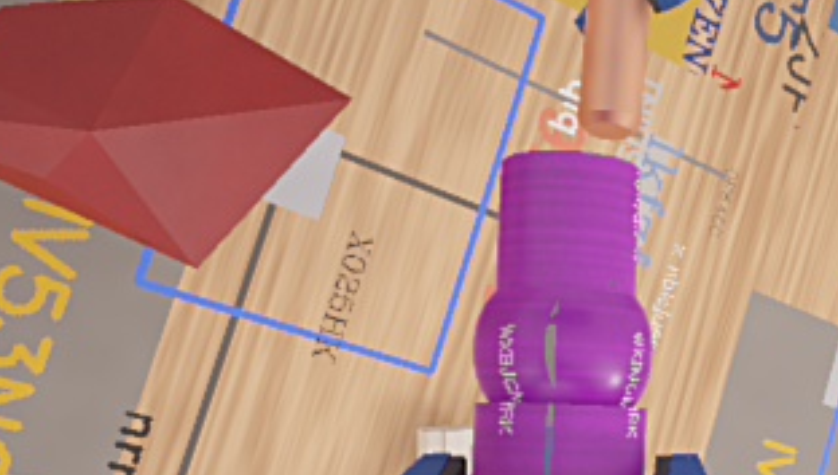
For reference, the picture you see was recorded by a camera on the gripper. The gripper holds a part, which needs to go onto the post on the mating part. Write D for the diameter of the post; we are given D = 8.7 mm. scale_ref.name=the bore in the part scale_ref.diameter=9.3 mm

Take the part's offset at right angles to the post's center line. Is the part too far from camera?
No
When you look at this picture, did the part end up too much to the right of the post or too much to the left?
left
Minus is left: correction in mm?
4.4 mm
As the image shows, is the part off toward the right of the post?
No
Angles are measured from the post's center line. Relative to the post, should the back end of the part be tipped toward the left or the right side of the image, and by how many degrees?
Toward the left side, 2.4 degrees
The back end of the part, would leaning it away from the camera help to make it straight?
No
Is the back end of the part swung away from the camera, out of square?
Yes
